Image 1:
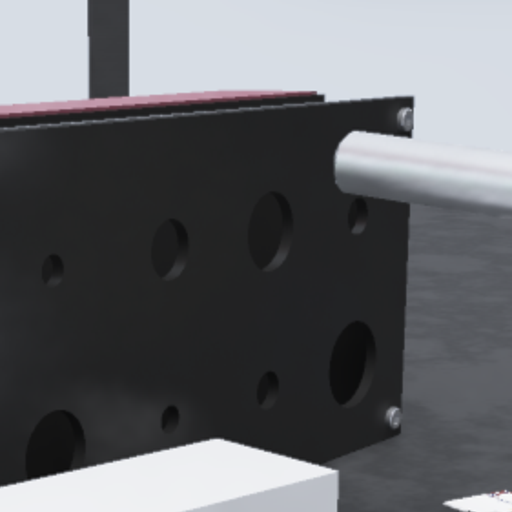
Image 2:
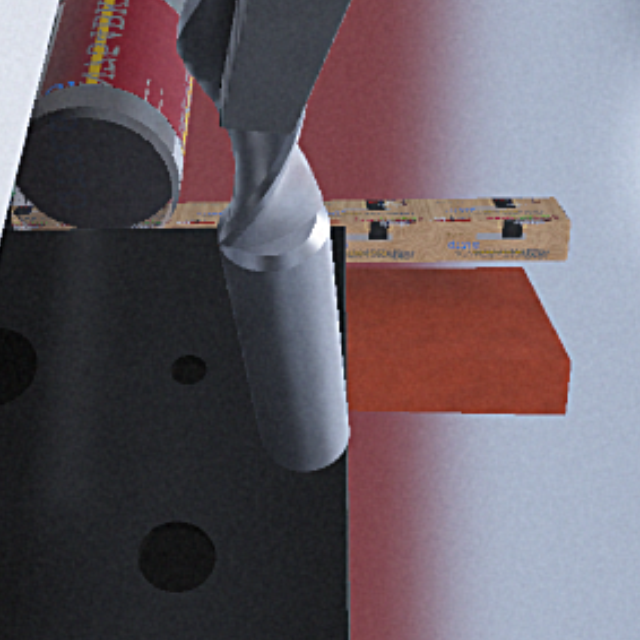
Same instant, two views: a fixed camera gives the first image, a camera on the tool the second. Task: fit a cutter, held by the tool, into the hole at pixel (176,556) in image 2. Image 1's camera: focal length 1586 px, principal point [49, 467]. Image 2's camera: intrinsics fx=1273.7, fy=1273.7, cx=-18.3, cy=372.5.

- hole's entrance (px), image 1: [170, 249]
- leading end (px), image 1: [346, 161]
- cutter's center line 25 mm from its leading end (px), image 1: [471, 179]
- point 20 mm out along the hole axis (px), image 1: [251, 257]
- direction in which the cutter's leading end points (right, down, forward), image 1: [-0.76, -0.24, 0.60]
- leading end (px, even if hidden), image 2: [305, 436]
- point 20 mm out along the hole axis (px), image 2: [167, 497]
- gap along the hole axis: 40.1 mm
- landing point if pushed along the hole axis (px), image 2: [300, 567]
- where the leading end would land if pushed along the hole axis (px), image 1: [173, 153]
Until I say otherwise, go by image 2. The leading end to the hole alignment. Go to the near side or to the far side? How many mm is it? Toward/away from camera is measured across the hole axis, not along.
far side, 2.5 mm
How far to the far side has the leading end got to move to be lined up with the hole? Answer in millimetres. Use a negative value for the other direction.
+2.5
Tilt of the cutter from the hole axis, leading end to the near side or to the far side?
far side
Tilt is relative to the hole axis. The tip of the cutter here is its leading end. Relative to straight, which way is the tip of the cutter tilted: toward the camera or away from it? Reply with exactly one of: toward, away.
away
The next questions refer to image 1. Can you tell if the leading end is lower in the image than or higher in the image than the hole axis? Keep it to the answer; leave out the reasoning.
higher
